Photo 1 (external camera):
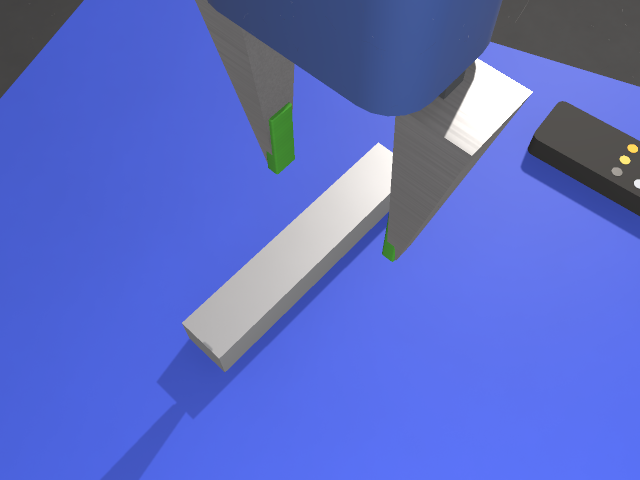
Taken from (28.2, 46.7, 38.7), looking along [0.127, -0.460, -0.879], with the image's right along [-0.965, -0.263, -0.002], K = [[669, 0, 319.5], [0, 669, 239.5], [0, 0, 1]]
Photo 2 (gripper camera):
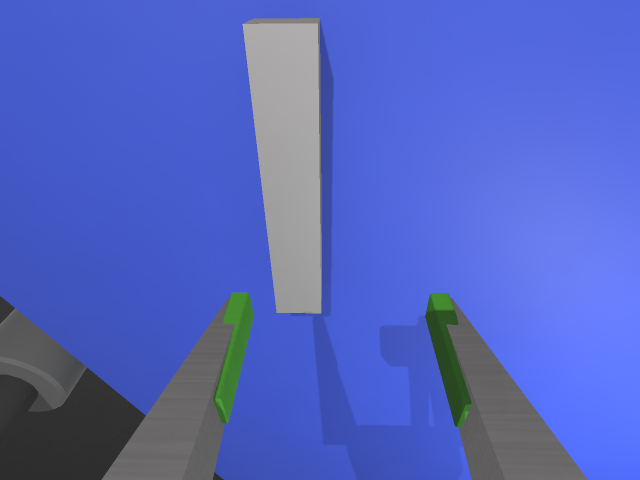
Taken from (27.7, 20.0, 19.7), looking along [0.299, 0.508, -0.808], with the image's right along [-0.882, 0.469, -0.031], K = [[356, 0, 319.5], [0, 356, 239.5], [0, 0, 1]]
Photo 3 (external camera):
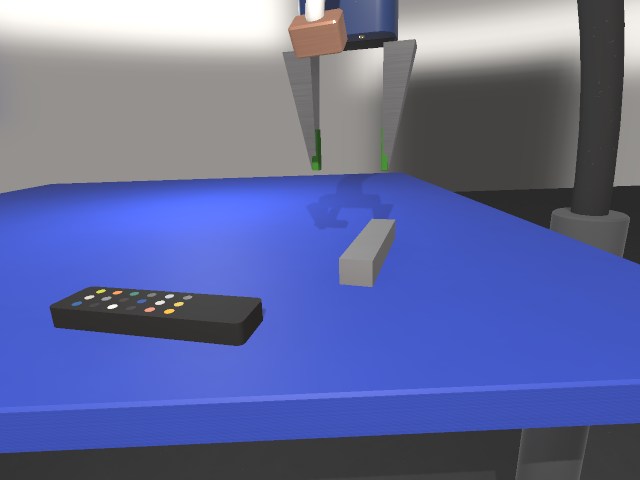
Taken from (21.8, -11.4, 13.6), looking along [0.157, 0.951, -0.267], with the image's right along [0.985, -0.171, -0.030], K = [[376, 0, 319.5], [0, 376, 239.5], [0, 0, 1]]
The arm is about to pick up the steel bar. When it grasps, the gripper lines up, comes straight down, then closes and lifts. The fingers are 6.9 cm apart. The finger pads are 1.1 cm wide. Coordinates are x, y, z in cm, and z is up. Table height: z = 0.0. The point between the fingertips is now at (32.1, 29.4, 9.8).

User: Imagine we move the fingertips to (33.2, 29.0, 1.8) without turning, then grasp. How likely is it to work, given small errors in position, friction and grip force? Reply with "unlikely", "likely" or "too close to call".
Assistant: likely

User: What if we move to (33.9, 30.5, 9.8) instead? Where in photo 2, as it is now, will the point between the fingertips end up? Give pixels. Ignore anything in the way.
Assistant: (313, 334)

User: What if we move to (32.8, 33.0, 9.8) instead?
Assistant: (361, 359)

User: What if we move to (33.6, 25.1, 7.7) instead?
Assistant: (257, 207)

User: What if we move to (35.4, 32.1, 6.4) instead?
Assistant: (306, 308)
